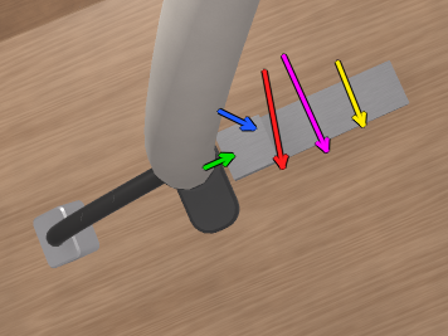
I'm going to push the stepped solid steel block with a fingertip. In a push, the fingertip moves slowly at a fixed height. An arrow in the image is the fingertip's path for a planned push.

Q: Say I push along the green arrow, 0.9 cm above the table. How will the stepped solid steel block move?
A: It slides along with almost no turn.
